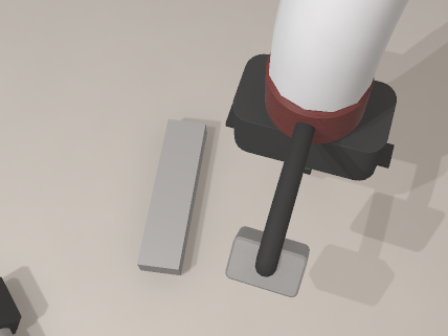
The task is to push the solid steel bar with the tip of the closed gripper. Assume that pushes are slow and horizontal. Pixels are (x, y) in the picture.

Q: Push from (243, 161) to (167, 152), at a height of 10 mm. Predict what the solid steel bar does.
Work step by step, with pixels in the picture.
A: In the picture, it goes mostly left.
The center of mass is at (174, 194).
The push's line passes above the center of mass.
Pushing left, above the center of mass, turns it counterclockwise.
Answer: It slides, and turns counterclockwise by about 30° (seen from above).
